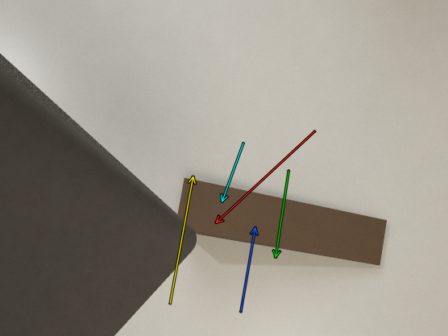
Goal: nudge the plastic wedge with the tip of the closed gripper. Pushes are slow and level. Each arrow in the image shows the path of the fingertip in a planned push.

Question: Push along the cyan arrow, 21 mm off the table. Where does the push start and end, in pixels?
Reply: From (243, 143) to (222, 201)

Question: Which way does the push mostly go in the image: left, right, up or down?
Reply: down

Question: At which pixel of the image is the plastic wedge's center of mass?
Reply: (257, 219)

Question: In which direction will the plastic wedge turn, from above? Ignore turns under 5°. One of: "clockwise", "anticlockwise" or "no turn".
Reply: anticlockwise
